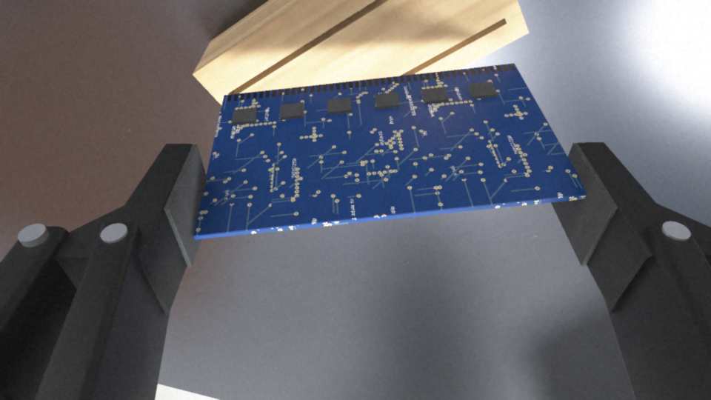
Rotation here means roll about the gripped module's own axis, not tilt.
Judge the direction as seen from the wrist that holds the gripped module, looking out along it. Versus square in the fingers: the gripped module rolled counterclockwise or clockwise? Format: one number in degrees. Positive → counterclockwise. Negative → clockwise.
4.6
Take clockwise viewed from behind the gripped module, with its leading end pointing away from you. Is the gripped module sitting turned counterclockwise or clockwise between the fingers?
counterclockwise
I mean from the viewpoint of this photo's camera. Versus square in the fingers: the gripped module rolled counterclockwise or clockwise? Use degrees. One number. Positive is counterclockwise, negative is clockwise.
4.6
